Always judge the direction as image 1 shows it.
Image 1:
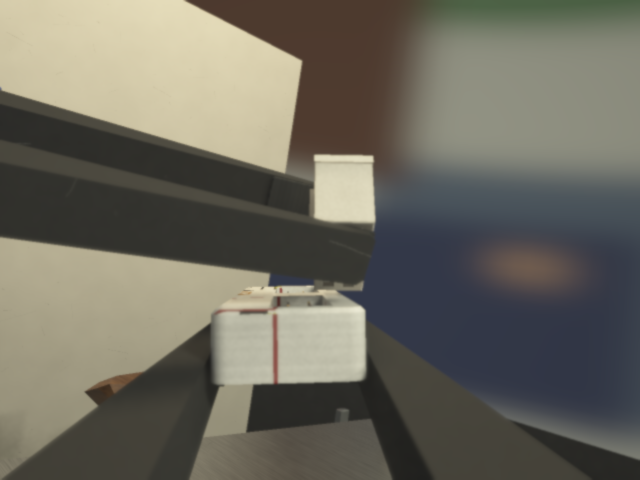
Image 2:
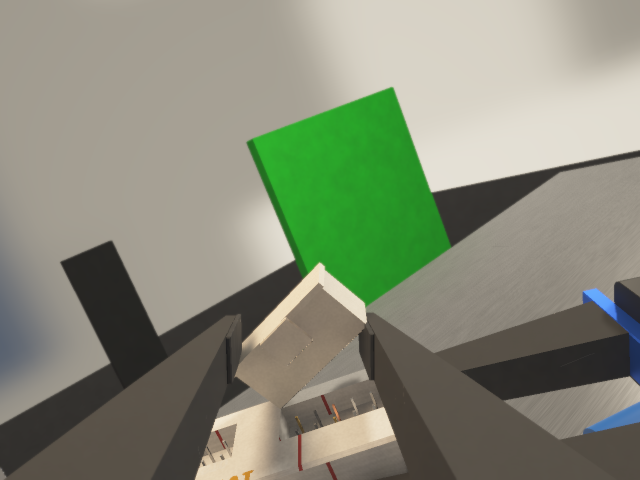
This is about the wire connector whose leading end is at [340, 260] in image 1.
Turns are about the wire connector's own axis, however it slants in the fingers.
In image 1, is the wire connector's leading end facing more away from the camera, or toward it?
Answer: Toward

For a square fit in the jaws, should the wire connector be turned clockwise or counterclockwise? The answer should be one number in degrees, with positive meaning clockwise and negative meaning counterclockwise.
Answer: 5
